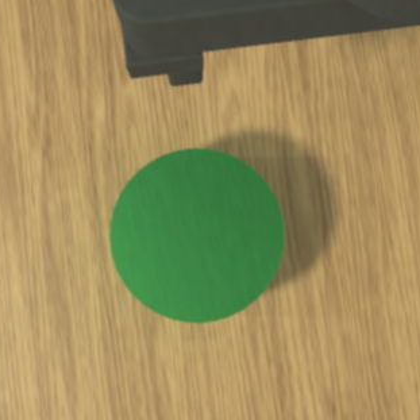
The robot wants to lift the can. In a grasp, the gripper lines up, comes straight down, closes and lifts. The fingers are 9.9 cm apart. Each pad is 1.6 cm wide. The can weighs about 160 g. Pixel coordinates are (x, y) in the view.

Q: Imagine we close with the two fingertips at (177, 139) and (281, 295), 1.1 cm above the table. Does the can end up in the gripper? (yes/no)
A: yes
